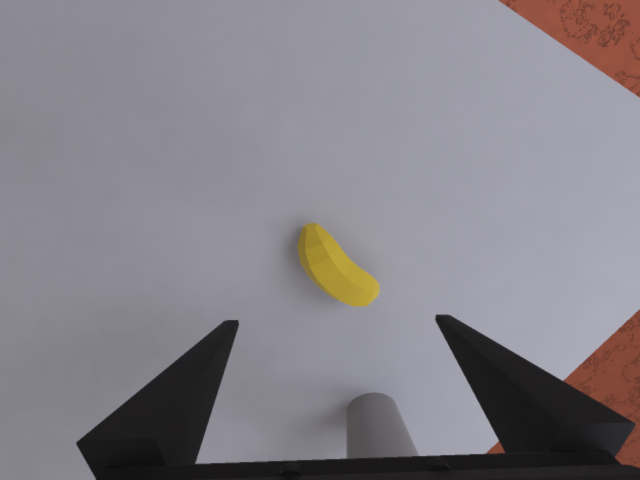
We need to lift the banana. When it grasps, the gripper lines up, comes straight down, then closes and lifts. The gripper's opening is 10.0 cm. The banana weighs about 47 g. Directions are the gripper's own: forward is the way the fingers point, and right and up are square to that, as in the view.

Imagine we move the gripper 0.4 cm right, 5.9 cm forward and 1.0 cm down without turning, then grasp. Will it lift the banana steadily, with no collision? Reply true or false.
false

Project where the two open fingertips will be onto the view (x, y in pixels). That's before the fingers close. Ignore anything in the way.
(268, 280) and (401, 277)

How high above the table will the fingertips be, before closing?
2.5 cm

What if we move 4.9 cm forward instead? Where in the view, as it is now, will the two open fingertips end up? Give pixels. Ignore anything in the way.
(259, 275) and (402, 272)

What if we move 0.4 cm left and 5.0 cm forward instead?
(254, 275) and (396, 271)

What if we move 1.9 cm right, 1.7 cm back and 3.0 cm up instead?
(263, 288) and (513, 282)

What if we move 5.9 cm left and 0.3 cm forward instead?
(124, 321) and (320, 316)

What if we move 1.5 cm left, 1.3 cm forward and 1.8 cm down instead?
(223, 332) and (394, 328)

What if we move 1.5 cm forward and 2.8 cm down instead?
(252, 343) and (416, 339)

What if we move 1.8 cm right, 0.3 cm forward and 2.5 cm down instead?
(279, 355) and (458, 350)
